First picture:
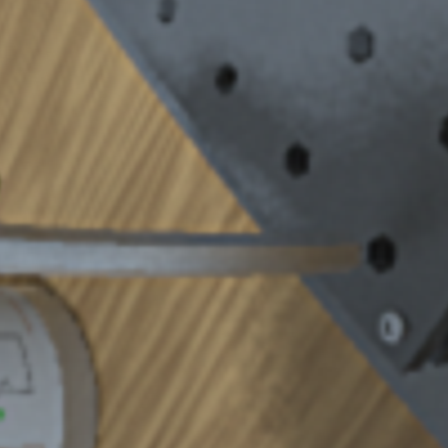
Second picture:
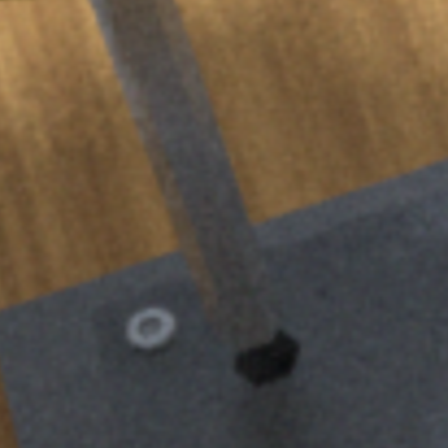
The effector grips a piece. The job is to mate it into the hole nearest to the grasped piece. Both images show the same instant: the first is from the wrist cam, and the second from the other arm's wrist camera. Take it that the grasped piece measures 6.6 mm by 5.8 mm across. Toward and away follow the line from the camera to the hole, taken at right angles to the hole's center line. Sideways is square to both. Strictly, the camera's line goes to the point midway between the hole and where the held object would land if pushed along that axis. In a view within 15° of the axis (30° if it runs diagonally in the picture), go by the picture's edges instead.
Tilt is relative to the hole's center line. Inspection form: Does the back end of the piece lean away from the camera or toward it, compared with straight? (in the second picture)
The back end leans 3° away from the camera.
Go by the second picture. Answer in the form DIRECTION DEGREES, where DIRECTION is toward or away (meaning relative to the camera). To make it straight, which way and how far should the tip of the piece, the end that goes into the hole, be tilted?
away 3
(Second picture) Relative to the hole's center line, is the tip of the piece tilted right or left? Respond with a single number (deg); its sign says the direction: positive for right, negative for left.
-8
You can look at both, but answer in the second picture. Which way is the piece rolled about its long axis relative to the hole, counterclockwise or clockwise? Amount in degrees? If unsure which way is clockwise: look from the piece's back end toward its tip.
counterclockwise, 2 degrees
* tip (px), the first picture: (351,251)
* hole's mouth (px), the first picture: (381,253)
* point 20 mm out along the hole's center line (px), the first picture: (285,261)
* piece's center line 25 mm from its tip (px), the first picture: (206,254)
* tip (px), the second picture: (248,327)
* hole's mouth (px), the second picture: (266,356)
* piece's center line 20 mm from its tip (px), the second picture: (202,196)
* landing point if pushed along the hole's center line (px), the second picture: (270,361)
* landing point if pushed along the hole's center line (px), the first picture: (382,249)
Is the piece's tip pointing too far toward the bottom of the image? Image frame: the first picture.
Yes
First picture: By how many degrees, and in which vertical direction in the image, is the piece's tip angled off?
2° down
